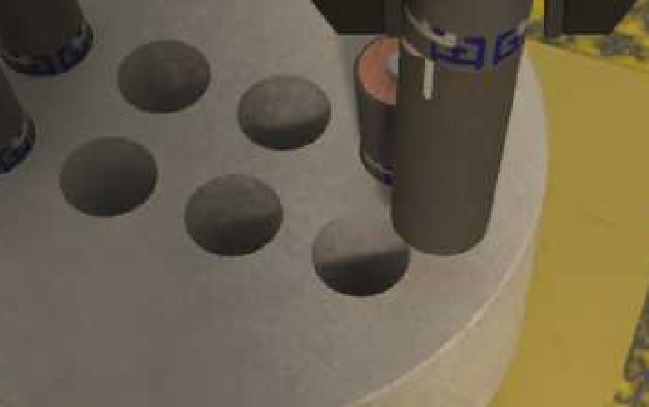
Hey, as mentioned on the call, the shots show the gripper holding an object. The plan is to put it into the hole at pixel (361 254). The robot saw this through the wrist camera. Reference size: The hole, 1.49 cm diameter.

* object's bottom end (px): (439, 216)
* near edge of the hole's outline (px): (362, 296)
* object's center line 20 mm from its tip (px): (453, 111)
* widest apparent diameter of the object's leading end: 99 px
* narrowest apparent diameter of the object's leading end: 80 px
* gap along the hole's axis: 8.4 mm
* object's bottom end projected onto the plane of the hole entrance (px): (439, 251)

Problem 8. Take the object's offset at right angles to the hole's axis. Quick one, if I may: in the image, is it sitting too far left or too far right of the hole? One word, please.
right

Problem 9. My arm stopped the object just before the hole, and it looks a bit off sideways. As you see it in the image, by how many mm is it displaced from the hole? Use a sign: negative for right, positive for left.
-11.9 mm

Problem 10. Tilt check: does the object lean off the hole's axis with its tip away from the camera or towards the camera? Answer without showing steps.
towards
